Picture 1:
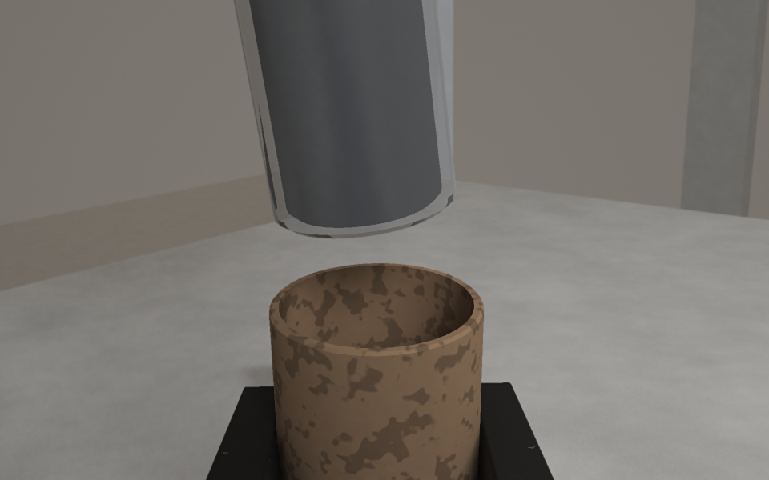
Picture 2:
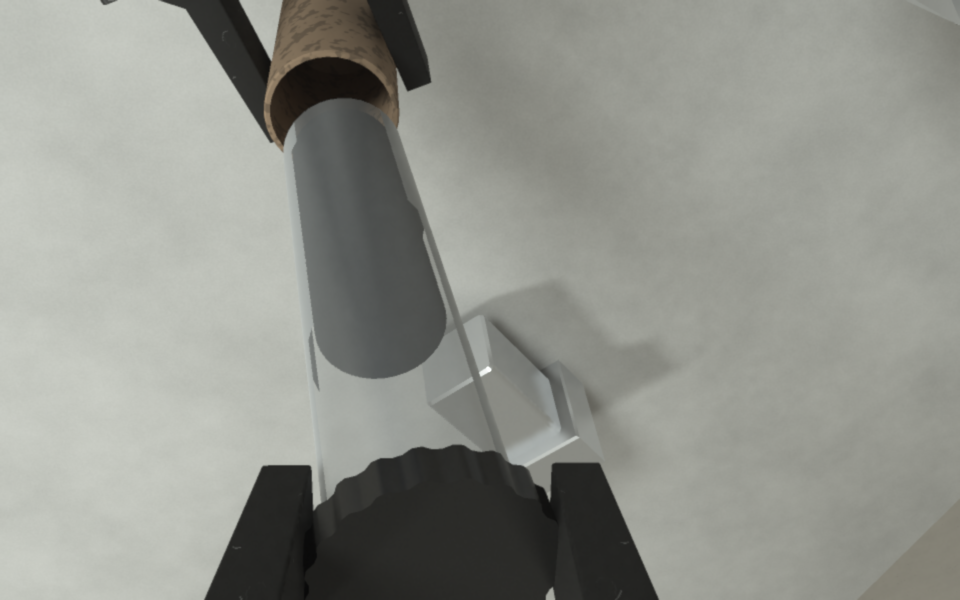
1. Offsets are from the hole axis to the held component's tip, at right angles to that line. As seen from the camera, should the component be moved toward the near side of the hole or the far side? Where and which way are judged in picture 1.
near

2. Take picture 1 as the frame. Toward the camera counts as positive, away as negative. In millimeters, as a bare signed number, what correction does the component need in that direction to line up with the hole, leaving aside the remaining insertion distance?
3

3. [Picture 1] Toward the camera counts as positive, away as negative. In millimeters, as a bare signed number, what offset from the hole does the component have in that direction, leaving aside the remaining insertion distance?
-3

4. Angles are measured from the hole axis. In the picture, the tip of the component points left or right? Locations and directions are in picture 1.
right

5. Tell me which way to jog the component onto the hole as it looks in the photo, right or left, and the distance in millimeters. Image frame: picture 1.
Right, 1 millimeter
